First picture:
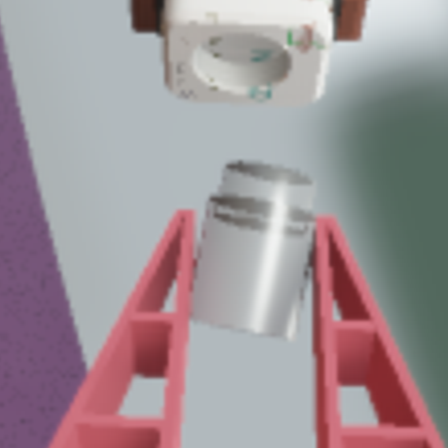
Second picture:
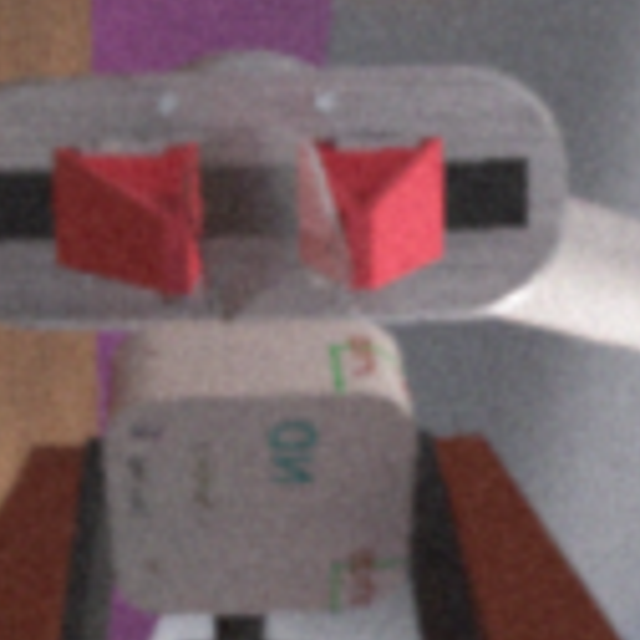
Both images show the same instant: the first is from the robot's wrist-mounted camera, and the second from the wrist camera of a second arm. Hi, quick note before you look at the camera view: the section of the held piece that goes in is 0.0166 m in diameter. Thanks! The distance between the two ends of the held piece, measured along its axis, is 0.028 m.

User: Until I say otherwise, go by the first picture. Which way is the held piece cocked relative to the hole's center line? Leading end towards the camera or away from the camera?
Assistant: towards
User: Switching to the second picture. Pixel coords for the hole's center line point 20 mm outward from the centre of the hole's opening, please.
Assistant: [245, 341]
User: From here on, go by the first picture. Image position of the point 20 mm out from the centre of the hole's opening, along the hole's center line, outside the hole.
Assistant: [237, 153]
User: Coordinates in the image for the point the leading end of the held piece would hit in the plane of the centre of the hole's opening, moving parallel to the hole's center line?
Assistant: [273, 65]
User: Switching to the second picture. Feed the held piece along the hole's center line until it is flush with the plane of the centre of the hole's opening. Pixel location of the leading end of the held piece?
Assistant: [303, 429]
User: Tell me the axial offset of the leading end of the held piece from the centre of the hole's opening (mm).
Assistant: 23.8
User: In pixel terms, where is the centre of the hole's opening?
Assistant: [250, 431]
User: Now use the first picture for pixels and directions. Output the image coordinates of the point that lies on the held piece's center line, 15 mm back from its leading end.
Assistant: [254, 255]
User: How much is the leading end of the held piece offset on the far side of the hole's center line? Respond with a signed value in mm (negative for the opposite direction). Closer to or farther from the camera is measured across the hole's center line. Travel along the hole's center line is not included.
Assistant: 0.1
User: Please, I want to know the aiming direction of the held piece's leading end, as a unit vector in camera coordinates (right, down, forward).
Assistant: [0.19, -0.96, 0.19]
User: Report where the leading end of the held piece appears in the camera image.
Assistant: [270, 173]
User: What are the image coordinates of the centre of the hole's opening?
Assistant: [242, 63]
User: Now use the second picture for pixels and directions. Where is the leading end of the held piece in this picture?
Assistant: [291, 325]
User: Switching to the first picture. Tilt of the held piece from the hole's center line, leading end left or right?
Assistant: right
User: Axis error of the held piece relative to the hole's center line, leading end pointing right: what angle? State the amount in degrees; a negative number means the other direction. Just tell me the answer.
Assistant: 9
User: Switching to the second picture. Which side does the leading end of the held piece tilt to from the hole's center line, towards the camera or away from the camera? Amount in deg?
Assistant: 20° away
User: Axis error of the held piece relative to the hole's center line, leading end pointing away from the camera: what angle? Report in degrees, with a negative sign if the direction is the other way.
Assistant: 20
